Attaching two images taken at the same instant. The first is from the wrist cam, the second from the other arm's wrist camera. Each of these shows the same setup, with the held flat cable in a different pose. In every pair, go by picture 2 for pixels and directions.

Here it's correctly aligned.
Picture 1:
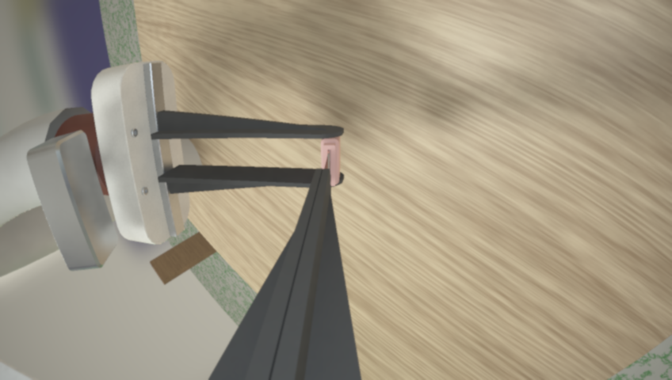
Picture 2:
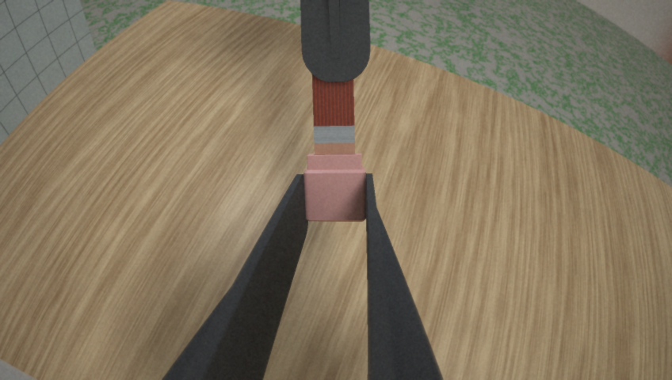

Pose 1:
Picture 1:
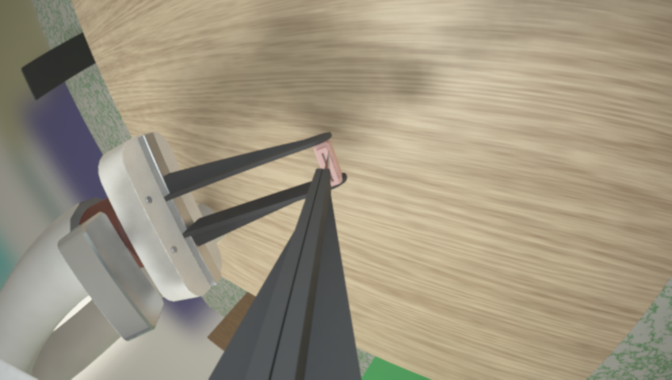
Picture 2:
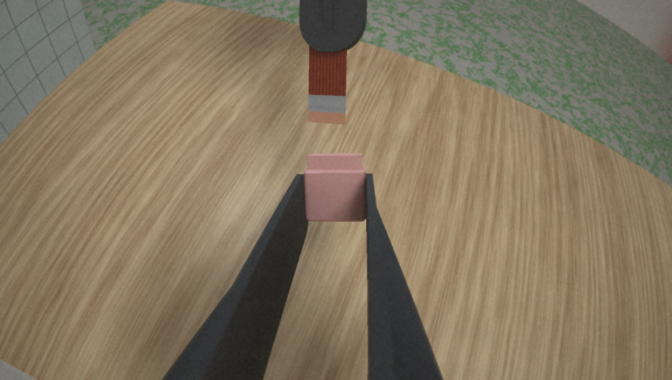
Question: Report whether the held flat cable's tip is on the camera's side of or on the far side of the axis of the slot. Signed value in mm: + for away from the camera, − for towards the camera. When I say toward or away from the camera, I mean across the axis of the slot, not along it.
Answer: +2.2

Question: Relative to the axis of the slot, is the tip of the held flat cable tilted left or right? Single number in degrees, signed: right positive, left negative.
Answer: -3

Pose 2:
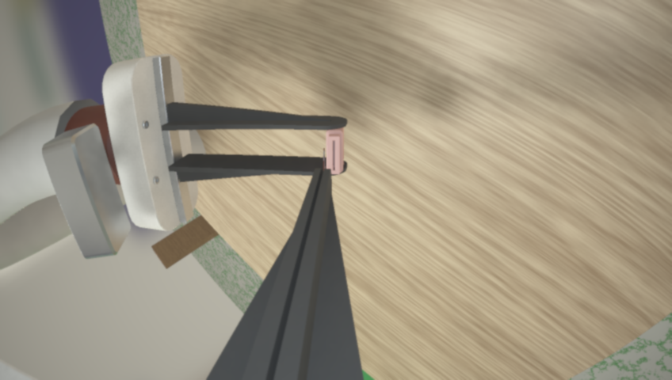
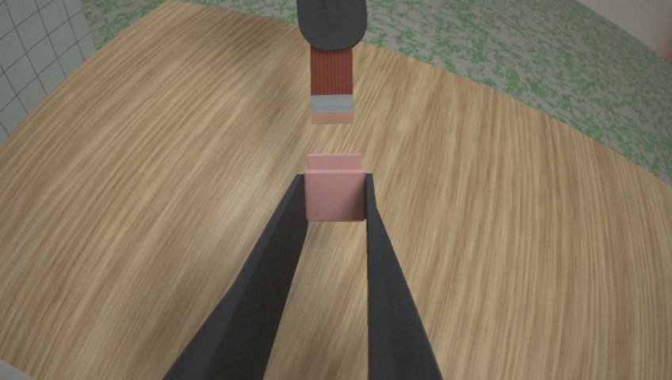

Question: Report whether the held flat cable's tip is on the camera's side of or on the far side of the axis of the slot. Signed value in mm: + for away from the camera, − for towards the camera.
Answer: -3.7

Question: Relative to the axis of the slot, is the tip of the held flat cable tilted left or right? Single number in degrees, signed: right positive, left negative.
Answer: -1
